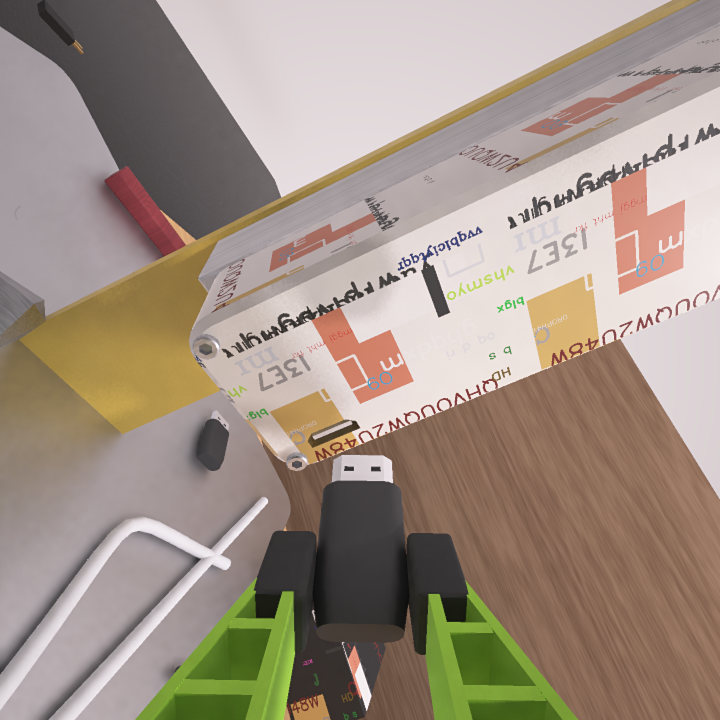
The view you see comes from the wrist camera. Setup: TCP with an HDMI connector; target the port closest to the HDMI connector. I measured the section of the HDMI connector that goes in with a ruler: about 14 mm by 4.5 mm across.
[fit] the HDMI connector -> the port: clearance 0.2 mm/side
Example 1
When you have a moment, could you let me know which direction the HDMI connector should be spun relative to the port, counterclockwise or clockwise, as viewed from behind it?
Counterclockwise
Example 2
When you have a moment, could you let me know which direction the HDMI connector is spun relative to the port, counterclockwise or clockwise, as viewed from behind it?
Clockwise
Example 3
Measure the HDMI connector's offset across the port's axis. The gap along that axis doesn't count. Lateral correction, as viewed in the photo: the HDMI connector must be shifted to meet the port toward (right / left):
Left
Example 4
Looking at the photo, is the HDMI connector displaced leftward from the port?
No
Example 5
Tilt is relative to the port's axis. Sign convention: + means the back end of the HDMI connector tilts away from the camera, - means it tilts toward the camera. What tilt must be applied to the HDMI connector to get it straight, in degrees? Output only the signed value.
-3
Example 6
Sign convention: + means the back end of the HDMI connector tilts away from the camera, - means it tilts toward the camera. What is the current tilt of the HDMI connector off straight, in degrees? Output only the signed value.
+3
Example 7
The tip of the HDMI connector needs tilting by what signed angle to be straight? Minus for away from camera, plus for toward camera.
-3°
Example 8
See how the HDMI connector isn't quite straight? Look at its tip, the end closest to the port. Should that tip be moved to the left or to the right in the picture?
Left
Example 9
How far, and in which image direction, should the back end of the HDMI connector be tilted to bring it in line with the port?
8° to the right
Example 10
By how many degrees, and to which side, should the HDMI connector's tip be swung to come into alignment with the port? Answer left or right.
8 degrees, left
